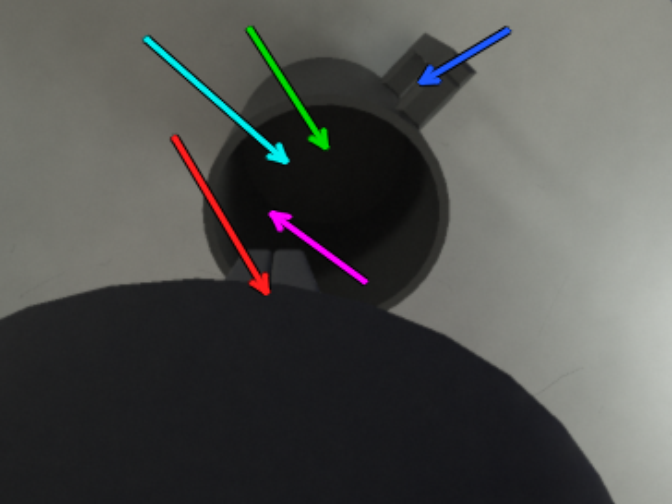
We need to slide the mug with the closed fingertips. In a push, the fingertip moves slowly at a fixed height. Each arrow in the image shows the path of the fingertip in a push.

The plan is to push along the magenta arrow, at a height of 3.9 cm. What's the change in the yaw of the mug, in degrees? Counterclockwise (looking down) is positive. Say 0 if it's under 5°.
-36
